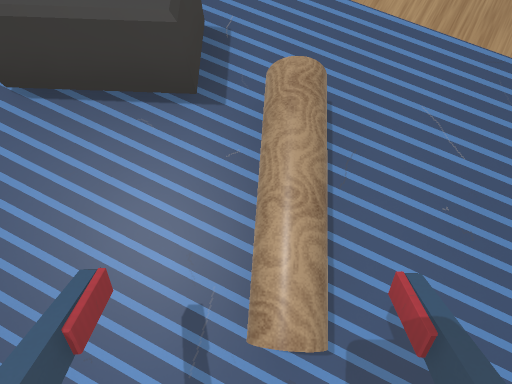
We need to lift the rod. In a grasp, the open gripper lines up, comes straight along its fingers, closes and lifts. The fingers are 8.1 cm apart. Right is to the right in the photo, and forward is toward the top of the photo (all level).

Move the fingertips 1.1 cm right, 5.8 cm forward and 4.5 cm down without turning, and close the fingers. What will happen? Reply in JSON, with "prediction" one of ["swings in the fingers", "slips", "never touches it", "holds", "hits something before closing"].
{"prediction": "holds"}

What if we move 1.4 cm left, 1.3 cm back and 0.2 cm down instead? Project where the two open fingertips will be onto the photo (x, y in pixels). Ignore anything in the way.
(53, 328) and (344, 330)
